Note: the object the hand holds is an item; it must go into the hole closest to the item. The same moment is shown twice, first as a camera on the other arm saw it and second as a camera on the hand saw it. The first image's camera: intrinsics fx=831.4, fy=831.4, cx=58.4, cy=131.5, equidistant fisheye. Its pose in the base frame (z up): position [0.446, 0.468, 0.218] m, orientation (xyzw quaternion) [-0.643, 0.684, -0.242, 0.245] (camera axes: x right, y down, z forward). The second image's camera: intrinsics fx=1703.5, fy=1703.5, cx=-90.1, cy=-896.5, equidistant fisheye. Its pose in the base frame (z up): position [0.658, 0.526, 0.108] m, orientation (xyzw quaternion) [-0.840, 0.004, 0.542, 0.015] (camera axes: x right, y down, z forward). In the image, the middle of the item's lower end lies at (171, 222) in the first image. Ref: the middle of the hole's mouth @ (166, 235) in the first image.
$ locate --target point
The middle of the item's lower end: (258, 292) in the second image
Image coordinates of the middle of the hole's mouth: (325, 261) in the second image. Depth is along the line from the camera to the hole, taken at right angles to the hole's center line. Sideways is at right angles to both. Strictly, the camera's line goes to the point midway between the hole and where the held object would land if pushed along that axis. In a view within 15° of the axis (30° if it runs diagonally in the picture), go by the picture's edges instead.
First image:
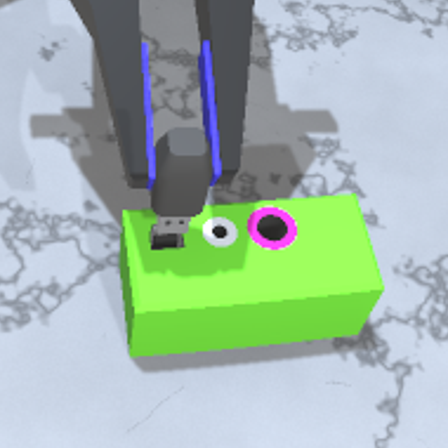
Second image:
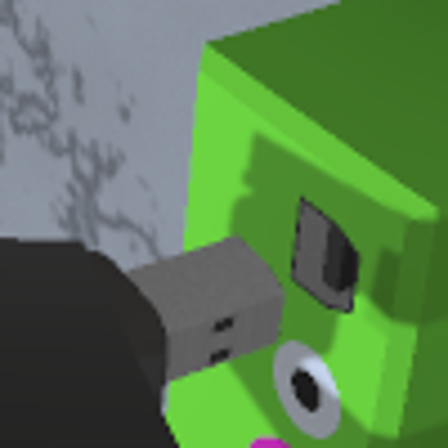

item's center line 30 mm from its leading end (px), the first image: (184, 154)
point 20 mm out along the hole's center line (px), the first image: (172, 192)
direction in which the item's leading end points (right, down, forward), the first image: [0.00, 0.63, 0.78]
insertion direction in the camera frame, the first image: [0.02, 0.65, 0.76]
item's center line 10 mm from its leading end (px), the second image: (149, 331)
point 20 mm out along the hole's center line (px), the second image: (113, 337)
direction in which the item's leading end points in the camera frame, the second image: [0.92, 0.00, 0.39]
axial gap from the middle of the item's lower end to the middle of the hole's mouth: 6.5 mm
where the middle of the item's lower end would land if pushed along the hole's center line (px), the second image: (323, 268)
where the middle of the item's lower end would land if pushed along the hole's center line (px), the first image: (169, 235)

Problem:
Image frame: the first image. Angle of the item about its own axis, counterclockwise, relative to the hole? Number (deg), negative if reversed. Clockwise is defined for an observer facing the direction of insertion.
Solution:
-3
